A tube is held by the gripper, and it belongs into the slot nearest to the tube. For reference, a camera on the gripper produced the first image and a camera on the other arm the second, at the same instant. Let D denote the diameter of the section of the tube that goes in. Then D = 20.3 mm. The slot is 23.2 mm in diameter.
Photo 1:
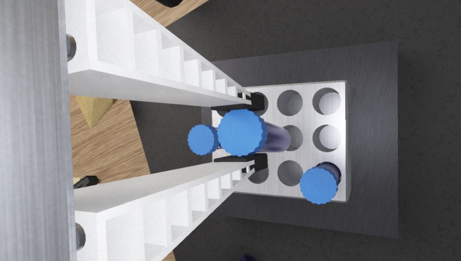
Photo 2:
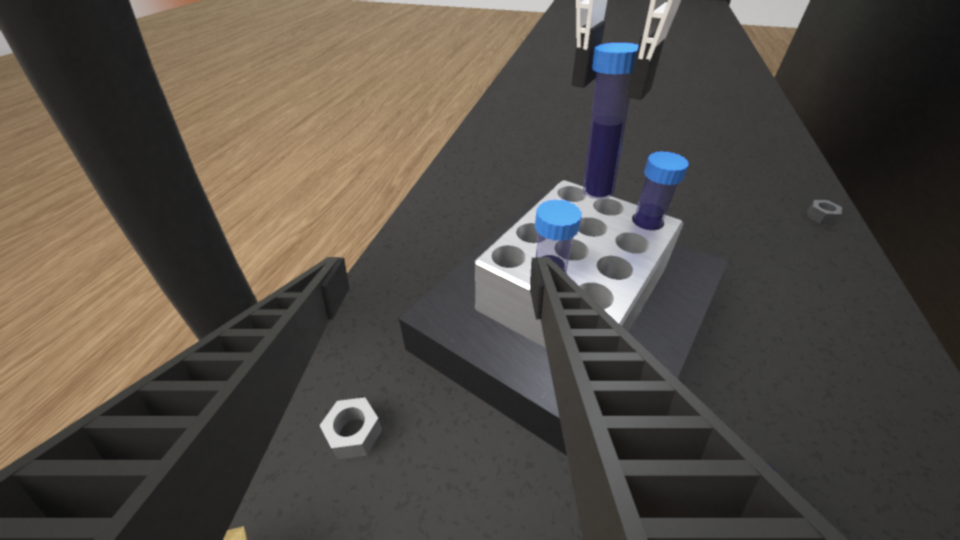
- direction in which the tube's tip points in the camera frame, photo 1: [0.38, 0.07, 0.92]
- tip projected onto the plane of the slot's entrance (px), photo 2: (590, 228)
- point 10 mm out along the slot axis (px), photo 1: (287, 138)
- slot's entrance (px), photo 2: (591, 226)
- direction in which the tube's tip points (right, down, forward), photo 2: [0.05, 0.78, 0.62]
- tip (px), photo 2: (598, 192)
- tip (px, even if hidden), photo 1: (278, 139)
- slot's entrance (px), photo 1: (289, 138)
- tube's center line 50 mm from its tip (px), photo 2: (608, 118)
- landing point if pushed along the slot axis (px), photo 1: (287, 138)
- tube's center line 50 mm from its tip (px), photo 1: (260, 136)

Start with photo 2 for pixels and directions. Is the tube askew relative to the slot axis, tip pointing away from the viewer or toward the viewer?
toward
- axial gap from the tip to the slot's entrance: 29.9 mm

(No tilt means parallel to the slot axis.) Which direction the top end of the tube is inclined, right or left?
It is inclined to the left.

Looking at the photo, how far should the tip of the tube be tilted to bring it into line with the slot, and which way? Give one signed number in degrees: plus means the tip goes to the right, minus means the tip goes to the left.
-4°
